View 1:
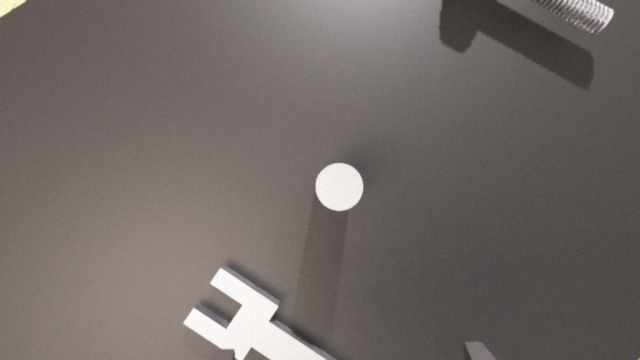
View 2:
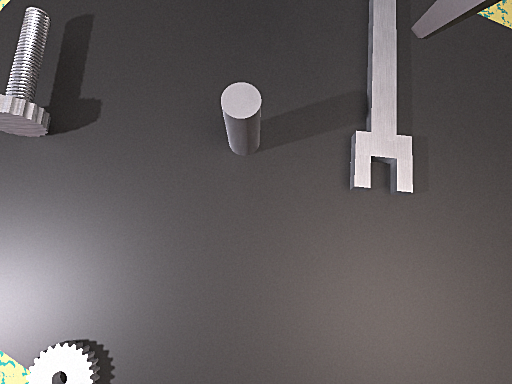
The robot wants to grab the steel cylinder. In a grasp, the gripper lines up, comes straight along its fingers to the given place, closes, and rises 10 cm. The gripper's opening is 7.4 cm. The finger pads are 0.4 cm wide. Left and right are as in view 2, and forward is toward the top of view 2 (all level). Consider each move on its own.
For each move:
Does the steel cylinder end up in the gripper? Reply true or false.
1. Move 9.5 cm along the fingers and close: true
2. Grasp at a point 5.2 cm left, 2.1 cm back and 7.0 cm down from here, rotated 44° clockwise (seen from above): true
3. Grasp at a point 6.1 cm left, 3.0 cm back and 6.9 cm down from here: false
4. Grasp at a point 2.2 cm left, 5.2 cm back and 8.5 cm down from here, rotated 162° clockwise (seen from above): false
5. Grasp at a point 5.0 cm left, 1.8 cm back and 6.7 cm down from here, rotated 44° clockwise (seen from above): true
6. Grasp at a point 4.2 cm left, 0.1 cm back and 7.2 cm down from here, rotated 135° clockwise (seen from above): false
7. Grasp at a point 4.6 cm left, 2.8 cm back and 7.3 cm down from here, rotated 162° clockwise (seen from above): true
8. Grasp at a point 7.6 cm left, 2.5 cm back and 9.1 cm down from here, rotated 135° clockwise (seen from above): false
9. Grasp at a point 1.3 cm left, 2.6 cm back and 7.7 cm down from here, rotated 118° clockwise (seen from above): false
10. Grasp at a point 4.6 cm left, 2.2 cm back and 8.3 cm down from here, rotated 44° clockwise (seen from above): true
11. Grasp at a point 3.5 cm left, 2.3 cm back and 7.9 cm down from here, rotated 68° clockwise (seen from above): false
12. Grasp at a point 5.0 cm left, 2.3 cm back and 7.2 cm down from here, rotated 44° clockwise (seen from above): true
